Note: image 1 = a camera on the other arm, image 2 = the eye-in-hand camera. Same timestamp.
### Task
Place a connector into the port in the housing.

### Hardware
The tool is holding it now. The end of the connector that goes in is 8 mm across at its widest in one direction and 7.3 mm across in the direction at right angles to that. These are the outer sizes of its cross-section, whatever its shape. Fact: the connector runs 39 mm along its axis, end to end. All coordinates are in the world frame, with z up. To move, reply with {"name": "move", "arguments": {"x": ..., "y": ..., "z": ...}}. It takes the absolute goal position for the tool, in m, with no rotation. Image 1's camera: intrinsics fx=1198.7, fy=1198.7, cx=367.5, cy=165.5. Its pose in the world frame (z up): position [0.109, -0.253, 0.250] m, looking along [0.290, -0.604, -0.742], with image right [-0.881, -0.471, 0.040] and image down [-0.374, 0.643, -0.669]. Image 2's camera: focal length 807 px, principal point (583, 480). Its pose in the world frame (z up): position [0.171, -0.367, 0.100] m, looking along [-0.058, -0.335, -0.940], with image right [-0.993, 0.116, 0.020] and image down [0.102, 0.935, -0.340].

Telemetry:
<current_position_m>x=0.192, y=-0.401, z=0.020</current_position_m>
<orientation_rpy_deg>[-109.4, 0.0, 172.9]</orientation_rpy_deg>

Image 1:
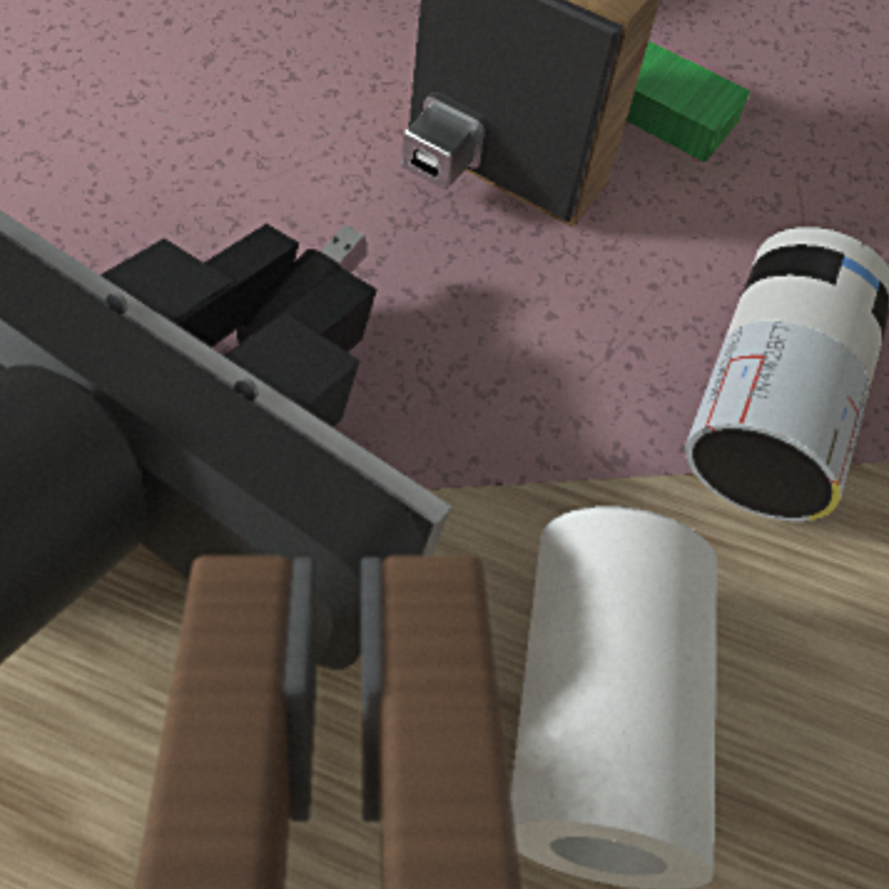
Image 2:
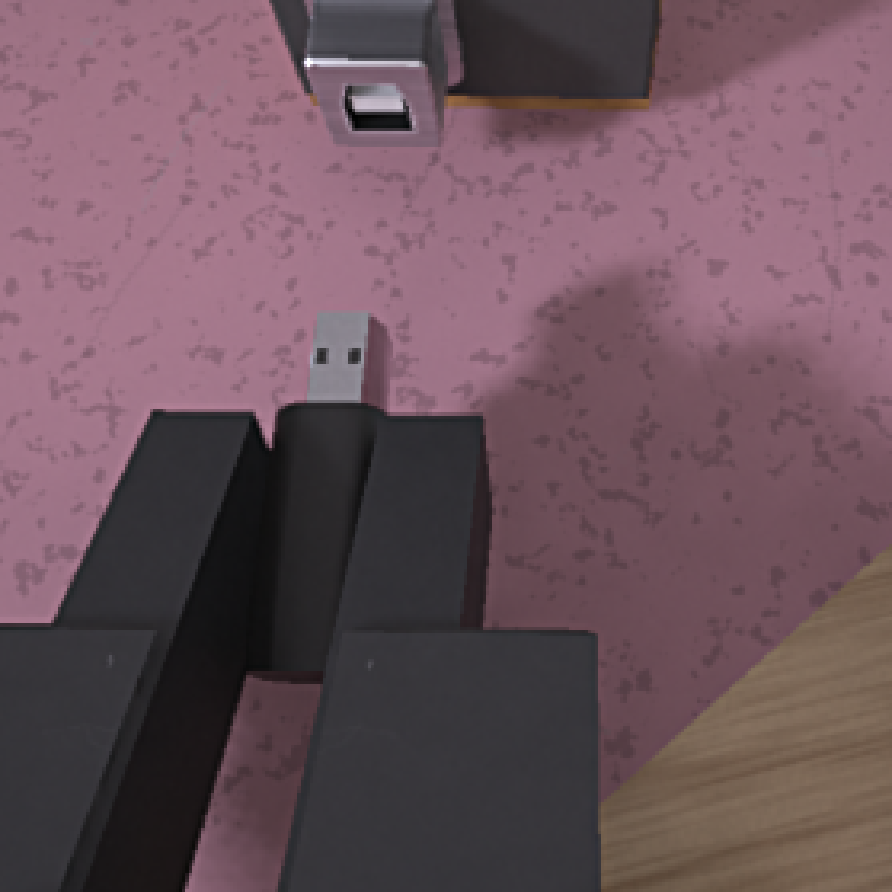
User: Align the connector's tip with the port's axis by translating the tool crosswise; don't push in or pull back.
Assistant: {"name": "move", "arguments": {"x": 0.192, "y": -0.401, "z": 0.020}}
